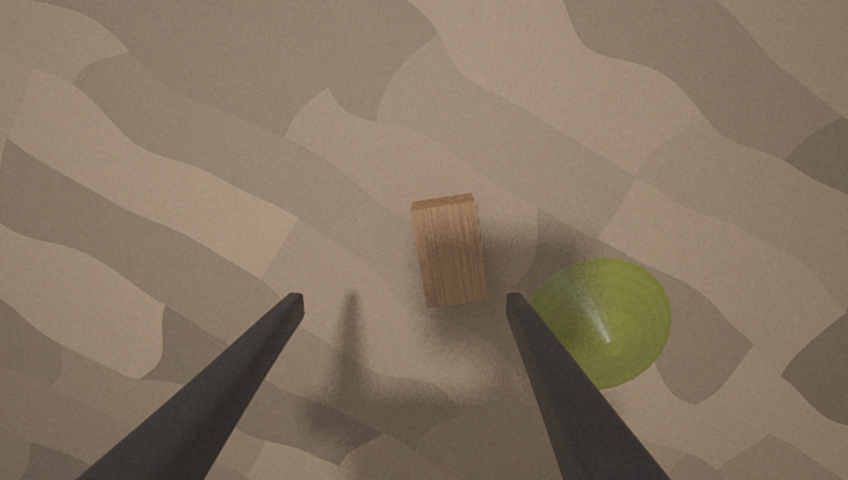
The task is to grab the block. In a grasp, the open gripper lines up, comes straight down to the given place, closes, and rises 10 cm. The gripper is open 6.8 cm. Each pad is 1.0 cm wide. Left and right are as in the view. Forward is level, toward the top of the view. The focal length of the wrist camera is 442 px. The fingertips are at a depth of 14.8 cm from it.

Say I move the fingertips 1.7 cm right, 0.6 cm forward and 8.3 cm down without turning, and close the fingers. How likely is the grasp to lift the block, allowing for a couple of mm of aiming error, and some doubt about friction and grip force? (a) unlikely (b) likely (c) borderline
b
